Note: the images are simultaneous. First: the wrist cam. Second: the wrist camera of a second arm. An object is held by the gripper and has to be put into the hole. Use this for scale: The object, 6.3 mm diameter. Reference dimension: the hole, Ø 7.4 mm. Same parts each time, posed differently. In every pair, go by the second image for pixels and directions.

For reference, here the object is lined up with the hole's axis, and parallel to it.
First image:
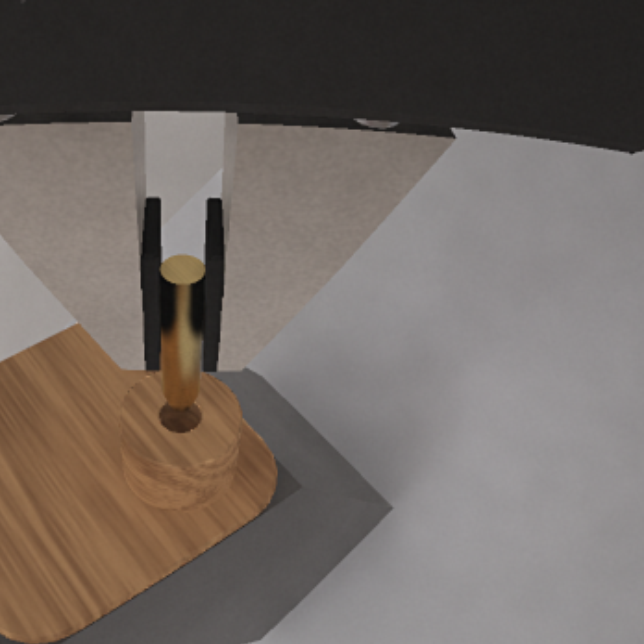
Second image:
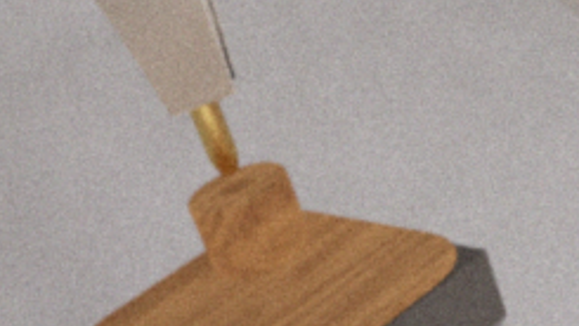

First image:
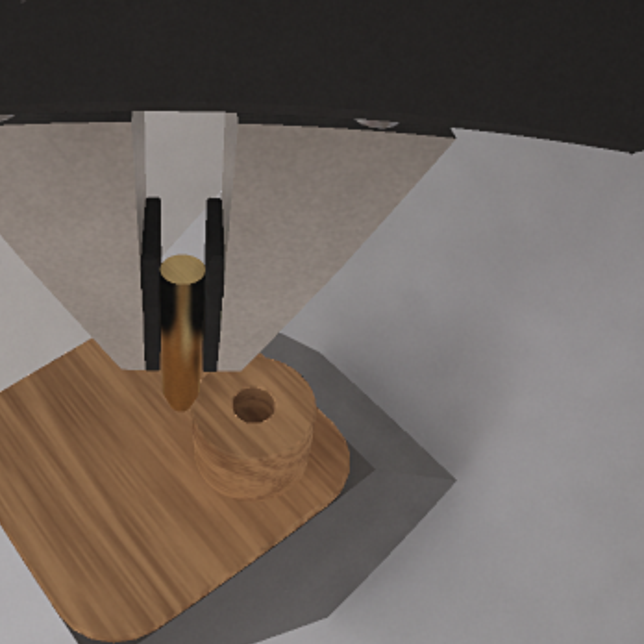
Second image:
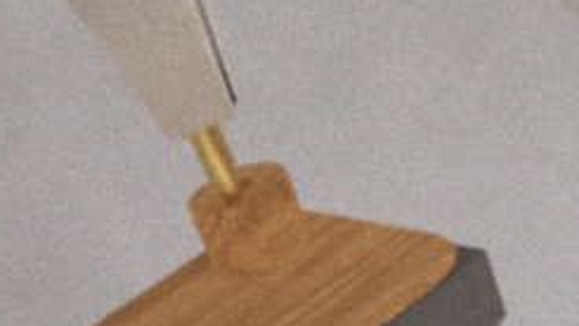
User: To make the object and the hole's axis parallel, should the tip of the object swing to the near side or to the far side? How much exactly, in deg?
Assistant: 4.5° to the far side
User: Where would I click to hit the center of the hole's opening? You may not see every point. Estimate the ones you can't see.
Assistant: (235, 186)
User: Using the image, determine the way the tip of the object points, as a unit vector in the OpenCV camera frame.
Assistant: [0.40, 0.87, 0.27]

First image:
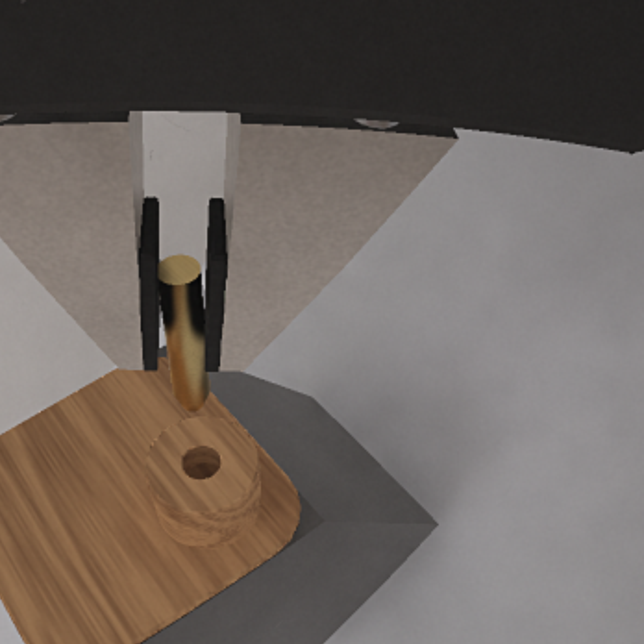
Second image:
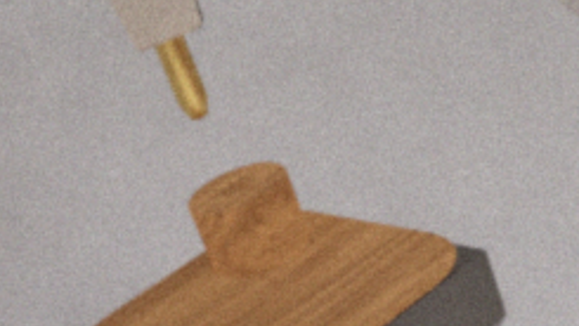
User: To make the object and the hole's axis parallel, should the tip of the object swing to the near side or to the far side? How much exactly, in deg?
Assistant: 2.4° to the far side
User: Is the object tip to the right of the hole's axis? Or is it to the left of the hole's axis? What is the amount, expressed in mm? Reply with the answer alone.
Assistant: 1.5 mm left
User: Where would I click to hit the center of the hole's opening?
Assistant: (235, 186)
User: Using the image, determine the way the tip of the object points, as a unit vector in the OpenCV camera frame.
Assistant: [0.37, 0.88, 0.31]

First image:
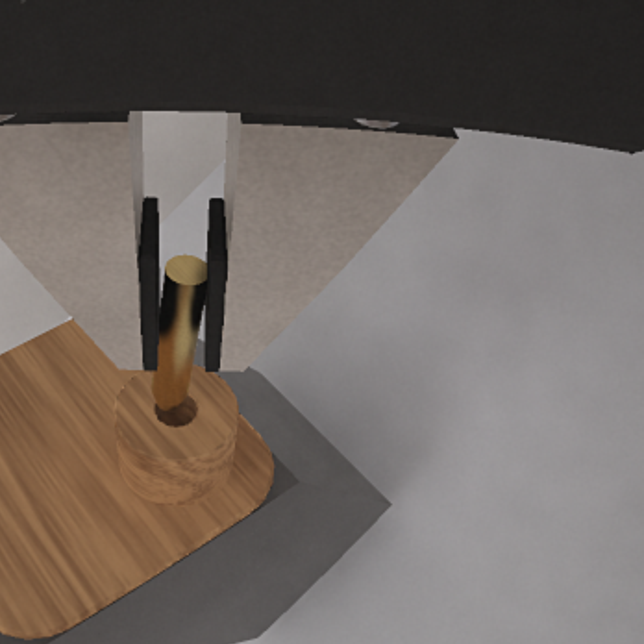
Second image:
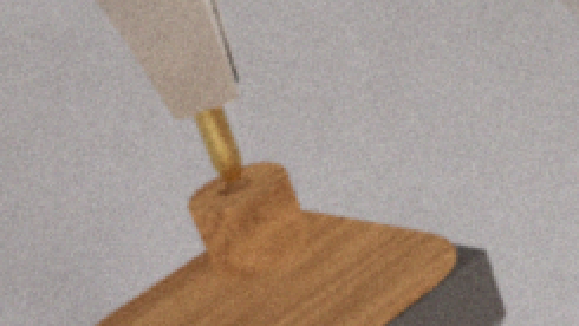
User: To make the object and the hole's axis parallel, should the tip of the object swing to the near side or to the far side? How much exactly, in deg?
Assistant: 5.3° to the far side
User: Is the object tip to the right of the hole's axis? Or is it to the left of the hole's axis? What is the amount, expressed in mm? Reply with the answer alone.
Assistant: 0.2 mm right
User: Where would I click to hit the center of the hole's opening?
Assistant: (235, 186)
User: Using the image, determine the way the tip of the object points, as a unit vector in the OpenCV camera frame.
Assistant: [0.36, 0.90, 0.26]
